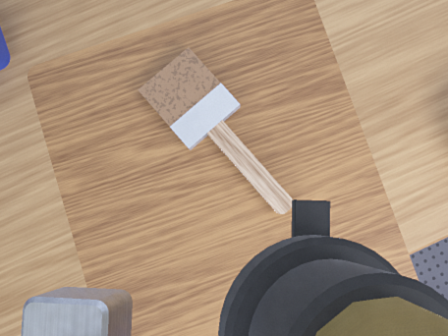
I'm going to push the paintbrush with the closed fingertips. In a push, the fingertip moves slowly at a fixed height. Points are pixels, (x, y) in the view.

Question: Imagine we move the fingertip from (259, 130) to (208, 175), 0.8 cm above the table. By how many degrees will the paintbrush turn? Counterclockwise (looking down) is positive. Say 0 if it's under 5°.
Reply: -37
